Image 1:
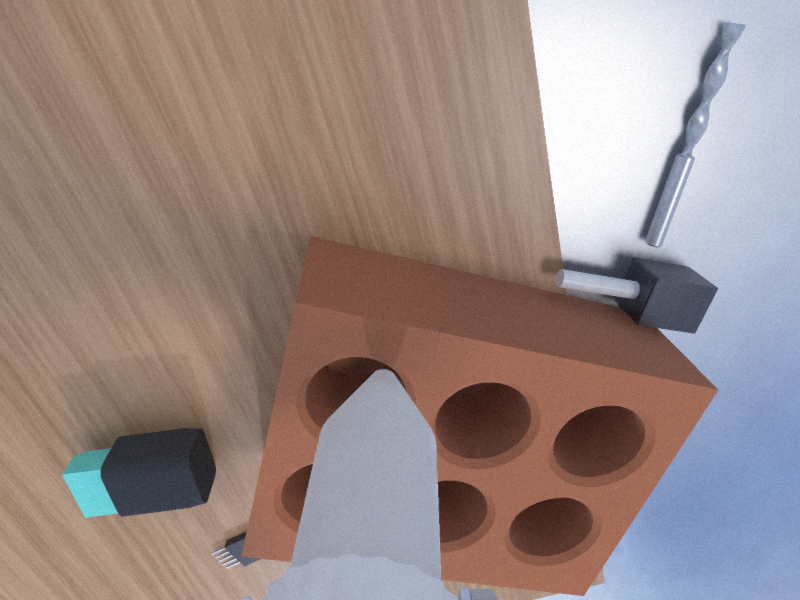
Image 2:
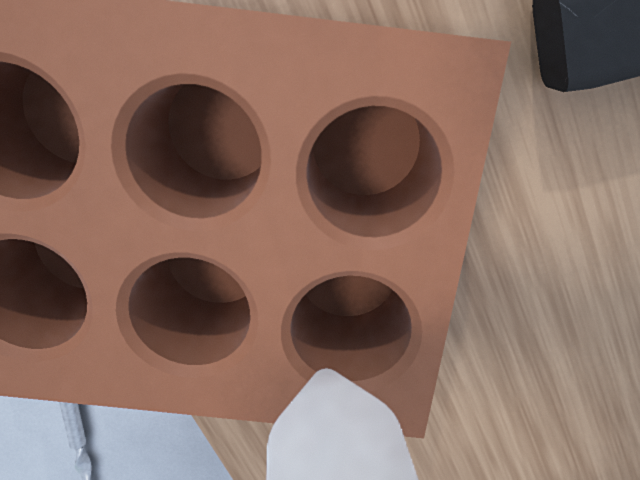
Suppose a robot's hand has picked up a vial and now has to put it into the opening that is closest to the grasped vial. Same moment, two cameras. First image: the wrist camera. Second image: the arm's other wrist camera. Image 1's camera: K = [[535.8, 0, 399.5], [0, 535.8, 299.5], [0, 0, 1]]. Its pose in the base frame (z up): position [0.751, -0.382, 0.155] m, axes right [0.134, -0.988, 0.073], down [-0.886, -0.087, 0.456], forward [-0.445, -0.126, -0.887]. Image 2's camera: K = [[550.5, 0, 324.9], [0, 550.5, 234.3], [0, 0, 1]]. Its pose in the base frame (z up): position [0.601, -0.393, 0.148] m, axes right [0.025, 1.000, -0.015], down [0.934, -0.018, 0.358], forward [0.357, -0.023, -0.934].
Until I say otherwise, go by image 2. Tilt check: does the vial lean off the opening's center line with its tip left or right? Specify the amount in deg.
left, 5°

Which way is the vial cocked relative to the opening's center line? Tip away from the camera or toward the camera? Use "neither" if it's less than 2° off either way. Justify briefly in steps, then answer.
If it were straight, the vial would be seen about 36° from end-on
It's seen about 32° from end-on
Its back end leans 36 - 32 = 4° toward the camera, so its tip points away from the camera
Answer: away

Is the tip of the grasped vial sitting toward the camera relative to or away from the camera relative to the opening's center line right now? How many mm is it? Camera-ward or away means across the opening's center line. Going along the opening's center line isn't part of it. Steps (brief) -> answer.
Image 2: tip at (325, 381), opening at (351, 335)
Image 1: tip at (383, 379), opening at (356, 404)
Let g be the gap along the axis, d the offset away from image 2's camera, and s the offset to the right in image 2
s ≈ -5.7 mm
In image 2 it looks 9.6 mm out along the axis: 0.52 g + 0.85 d + 0.04 s = 9.6
In image 1 it looks -6.1 mm out along the axis: 0.62 g - 0.78 d - 0.08 s = -6.1
Solving: g = 2.2 mm, d = 10.2 mm
Answer: away, 10.2 mm
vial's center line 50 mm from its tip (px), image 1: (366, 568)
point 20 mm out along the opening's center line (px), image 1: (356, 460)
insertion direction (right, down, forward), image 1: [-0.07, -0.46, 0.89]
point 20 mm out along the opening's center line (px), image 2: (354, 392)
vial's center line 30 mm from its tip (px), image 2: (340, 478)
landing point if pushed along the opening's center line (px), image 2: (326, 374)
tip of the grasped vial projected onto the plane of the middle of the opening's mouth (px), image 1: (383, 373)

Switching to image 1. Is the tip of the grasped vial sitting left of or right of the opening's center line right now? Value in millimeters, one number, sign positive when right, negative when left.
7.1

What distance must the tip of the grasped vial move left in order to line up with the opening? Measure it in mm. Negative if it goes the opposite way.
7.1

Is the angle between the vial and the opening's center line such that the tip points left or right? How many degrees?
right, 6°

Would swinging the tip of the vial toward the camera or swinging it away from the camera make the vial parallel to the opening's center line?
away

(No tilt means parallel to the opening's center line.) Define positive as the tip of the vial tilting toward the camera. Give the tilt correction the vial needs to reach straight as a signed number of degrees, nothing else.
-3
